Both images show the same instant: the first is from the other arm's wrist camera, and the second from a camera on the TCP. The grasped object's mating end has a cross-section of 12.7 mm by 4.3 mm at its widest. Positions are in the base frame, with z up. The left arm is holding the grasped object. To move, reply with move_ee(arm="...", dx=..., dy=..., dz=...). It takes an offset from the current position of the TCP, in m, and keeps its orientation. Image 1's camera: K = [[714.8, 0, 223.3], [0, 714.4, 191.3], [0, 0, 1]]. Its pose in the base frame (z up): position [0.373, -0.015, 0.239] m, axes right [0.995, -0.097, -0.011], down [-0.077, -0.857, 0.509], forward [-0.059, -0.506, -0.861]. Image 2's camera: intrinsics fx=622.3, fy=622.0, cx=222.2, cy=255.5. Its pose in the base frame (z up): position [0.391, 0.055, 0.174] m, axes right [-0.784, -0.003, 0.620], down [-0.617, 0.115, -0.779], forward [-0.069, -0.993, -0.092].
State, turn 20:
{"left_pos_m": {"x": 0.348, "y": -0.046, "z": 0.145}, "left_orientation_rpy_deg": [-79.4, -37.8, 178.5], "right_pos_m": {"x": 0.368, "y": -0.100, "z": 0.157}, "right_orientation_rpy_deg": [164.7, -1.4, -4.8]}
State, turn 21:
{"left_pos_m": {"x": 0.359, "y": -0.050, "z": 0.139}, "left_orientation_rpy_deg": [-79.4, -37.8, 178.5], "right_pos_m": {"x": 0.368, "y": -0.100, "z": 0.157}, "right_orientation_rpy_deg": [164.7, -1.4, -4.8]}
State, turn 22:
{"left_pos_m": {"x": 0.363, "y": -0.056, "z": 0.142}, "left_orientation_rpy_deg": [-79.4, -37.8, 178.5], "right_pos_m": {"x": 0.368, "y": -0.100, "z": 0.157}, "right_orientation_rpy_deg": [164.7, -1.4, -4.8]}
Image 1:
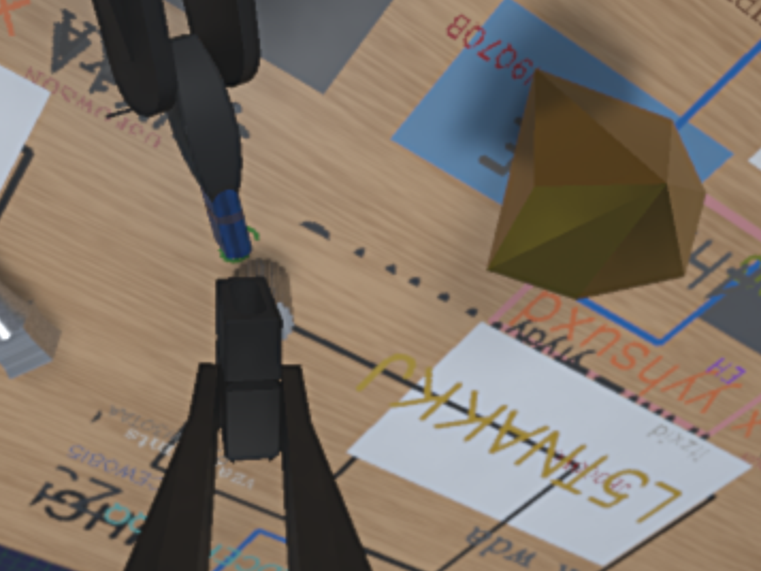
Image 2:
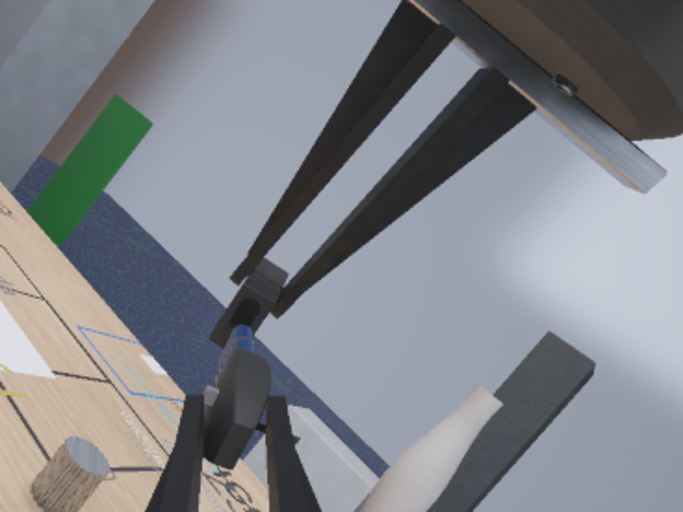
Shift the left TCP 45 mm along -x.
move_ee(arm="left", dx=-0.045, dy=0.000, dz=0.000)
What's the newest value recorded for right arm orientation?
[164.7, -1.4, -4.8]
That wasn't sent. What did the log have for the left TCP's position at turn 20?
{"x": 0.348, "y": -0.046, "z": 0.145}
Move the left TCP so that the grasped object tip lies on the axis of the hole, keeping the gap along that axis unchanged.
move_ee(arm="left", dx=0.002, dy=0.000, dz=0.002)
